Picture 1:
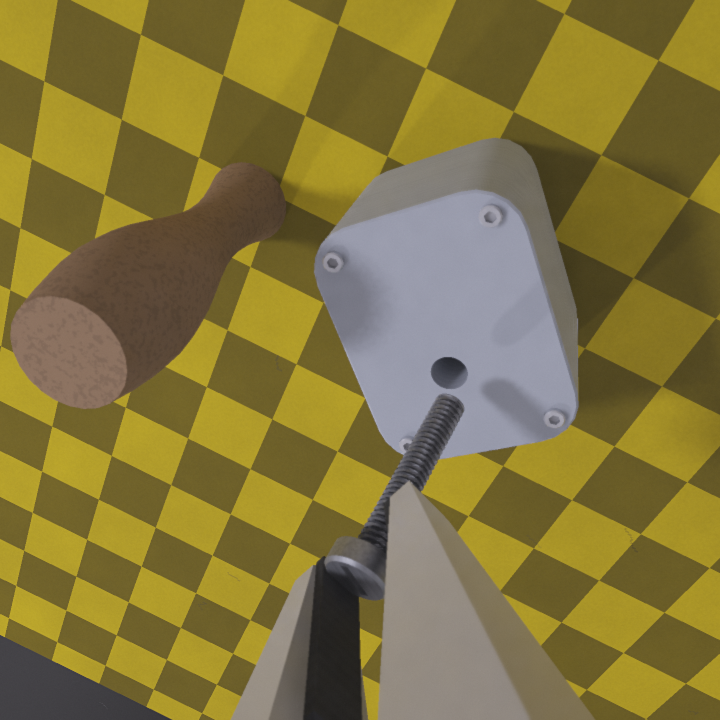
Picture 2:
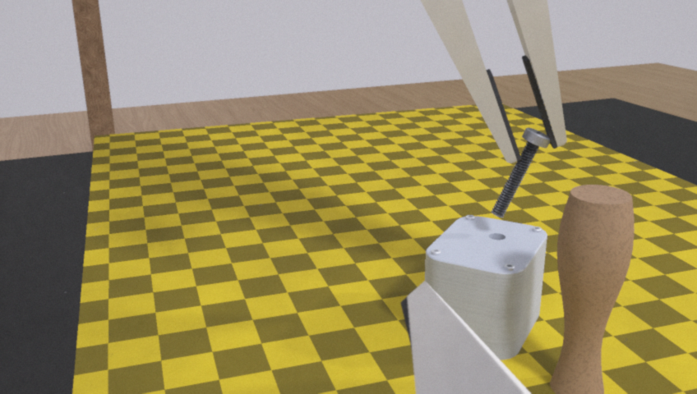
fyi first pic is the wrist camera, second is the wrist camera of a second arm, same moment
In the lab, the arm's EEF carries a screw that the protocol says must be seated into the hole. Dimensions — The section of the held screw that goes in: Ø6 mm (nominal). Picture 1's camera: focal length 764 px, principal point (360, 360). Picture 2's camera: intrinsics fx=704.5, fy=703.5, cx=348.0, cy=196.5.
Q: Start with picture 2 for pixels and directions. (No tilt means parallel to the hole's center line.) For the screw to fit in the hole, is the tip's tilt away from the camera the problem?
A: No

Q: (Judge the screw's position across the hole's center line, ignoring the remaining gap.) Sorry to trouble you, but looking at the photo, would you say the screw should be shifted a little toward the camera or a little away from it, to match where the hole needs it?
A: toward

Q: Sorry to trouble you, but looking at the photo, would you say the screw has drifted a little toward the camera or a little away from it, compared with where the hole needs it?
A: away

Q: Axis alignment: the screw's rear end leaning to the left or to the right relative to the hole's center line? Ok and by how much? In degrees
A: right, 22.0°

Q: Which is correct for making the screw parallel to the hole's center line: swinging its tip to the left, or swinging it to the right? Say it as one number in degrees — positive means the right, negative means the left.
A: 22.0

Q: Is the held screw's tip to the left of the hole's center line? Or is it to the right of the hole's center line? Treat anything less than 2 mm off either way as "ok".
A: ok

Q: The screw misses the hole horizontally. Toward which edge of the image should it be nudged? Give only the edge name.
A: right
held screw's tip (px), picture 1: (450, 403)
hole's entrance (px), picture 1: (449, 373)
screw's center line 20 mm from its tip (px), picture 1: (406, 485)
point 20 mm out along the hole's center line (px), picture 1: (433, 428)
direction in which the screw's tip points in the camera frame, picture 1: [0.45, -0.67, 0.58]
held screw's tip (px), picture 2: (496, 214)
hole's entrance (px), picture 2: (497, 236)
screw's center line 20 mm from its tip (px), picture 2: (517, 174)
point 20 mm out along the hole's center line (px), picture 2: (500, 193)
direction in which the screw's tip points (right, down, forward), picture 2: [-0.38, 0.87, 0.31]
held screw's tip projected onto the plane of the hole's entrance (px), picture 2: (495, 234)
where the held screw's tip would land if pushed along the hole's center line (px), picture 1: (457, 378)

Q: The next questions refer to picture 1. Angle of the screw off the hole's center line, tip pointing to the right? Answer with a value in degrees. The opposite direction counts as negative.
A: 11.2

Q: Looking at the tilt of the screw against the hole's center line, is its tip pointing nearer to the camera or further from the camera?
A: nearer

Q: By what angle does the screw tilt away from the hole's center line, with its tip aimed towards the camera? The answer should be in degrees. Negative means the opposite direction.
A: 19.9
